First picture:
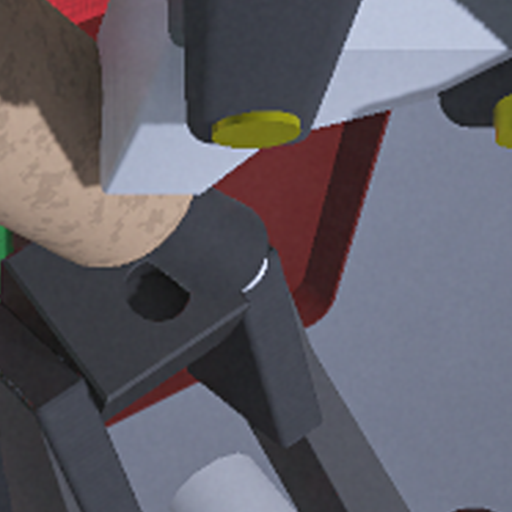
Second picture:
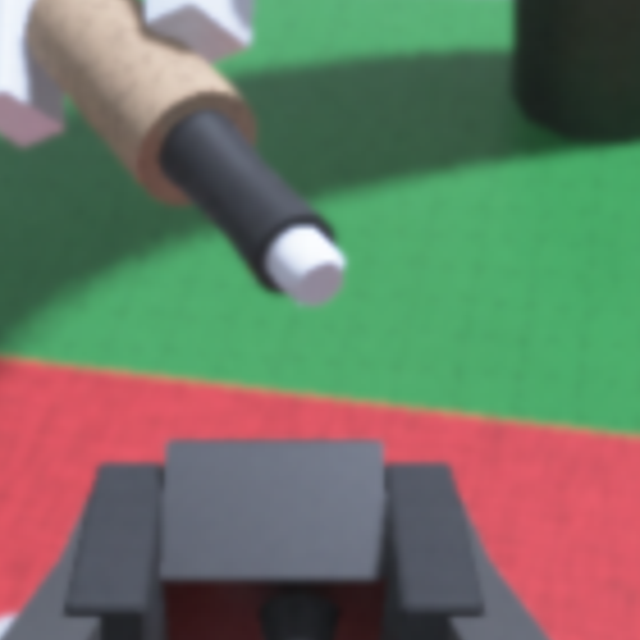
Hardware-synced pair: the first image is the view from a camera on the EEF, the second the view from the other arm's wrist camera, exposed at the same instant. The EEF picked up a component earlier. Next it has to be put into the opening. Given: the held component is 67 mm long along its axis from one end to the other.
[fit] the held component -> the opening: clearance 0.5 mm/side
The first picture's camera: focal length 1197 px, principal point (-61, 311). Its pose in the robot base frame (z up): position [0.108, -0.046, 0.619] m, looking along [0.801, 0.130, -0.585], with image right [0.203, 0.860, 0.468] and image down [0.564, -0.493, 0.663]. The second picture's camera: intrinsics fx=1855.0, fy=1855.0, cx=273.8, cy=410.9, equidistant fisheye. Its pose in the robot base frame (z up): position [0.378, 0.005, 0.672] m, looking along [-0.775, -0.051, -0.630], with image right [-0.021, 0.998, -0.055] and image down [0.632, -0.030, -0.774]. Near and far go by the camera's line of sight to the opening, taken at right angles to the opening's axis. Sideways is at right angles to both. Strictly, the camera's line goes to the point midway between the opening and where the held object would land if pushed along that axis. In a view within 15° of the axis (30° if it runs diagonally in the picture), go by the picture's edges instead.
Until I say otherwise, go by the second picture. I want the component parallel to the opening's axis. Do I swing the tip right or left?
Left
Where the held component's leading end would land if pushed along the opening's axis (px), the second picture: (323, 445)
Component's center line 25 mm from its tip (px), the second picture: (217, 169)
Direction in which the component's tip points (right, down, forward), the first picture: [0.57, 0.21, 0.80]
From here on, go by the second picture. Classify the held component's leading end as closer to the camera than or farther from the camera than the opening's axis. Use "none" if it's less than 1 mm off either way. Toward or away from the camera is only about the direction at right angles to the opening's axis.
Closer
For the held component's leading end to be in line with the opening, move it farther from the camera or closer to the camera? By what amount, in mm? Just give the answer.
6.2 mm farther
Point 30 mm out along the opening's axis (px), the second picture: (296, 242)
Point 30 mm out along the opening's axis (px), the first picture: (201, 195)
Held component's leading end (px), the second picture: (320, 283)
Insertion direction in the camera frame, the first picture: [0.03, 0.30, 0.95]
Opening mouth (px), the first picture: (157, 289)
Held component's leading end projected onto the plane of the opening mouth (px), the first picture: (204, 318)
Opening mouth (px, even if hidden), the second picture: (297, 474)
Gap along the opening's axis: 20.1 mm
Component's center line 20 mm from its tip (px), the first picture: (160, 211)
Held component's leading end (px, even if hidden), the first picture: (239, 263)
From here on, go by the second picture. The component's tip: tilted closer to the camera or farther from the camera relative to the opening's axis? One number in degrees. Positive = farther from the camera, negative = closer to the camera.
-18
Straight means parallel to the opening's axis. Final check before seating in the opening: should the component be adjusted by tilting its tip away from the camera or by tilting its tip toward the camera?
It should be adjusted by tilting its tip 18° away from the camera.
